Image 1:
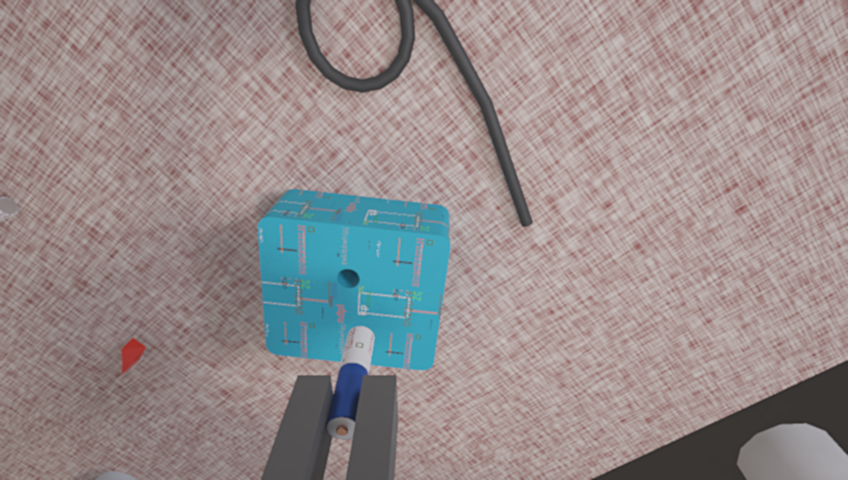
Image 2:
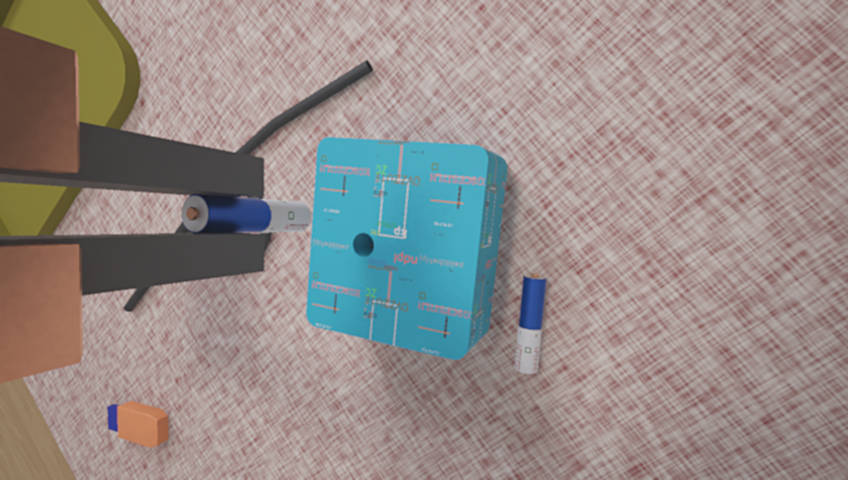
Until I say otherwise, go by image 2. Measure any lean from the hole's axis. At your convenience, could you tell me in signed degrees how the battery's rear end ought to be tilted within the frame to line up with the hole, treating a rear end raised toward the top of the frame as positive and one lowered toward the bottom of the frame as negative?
-2°

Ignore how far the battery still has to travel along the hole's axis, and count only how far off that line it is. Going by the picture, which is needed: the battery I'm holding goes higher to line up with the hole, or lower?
lower

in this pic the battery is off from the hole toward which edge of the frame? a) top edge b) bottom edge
a
